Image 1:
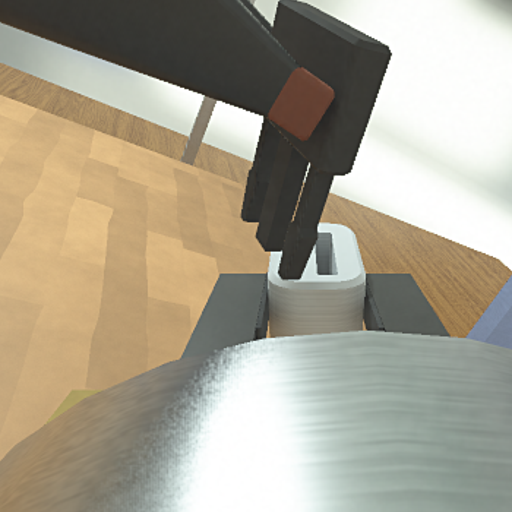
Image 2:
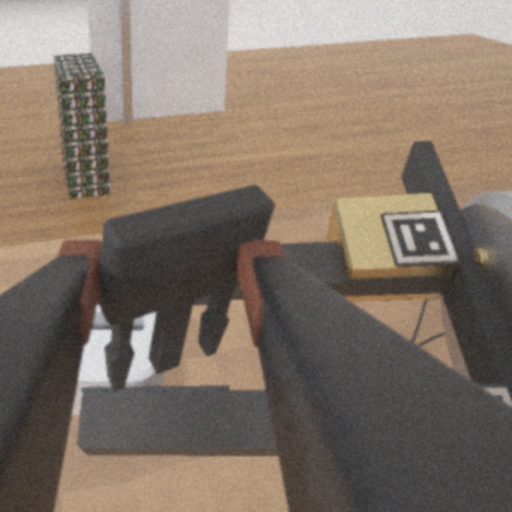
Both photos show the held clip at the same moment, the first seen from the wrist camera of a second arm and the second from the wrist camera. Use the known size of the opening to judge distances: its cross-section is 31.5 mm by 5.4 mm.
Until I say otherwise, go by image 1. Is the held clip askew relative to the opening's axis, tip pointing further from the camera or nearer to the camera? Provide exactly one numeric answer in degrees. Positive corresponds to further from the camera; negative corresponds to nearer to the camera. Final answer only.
8
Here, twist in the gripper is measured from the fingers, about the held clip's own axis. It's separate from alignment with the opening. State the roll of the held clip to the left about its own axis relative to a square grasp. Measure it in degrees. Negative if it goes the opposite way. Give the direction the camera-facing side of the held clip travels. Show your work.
Across its tip, its midline runs from [259, 245] to [277, 245]
Square in the fingers, that would run from [258, 242] to [278, 248]
So it's rolled about 27° to the right
Answer: -27
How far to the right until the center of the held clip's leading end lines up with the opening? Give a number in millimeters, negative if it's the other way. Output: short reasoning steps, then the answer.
Tip at [268, 245], opening at [324, 251]
Gap along the axis ≈ 10.2 mm
Pushed straight in, it lands at [269, 284]
Its miss has a component of 55.1 px to the left
Scale that way ≈ 3.78 px/mm
Offset = 55.1 / 3.78 = 14.6 mm
Answer: 14.6
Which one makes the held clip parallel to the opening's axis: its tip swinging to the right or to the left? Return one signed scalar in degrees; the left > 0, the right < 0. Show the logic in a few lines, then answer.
Tip at [268, 245]
30 mm back along its center line: [302, 121]
If it were straight, that would be at [264, 112]
The difference has a component of 38.8 px to the right
At about 4.82 px/mm, that's 38.8 / 4.82 = 8.0 mm
Its back end leans asin(8.0 / 30) = 15° that way, so its tip points to the left
Answer: -15
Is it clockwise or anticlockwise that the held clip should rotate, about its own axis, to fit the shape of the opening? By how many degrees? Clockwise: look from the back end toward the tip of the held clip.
clockwise, 26°
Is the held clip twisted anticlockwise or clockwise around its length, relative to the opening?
anticlockwise
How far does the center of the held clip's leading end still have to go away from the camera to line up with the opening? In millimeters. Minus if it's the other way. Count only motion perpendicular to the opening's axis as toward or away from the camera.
21.0
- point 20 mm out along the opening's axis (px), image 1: [326, 181]
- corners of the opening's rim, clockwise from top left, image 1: [314, 232], [331, 232], [338, 275], [317, 275]
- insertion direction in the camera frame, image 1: [0.00, 0.89, 0.45]
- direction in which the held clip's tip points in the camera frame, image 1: [-0.27, 0.79, 0.55]
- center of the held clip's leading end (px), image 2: [163, 363]
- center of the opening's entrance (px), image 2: [87, 320]
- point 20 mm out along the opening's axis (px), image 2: [77, 288]
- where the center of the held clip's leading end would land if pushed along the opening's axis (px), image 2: [163, 376]
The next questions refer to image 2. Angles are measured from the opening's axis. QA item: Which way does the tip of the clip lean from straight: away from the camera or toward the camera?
The tip leans 14° toward the camera.
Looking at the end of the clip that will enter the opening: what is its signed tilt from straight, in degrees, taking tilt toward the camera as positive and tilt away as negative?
14°
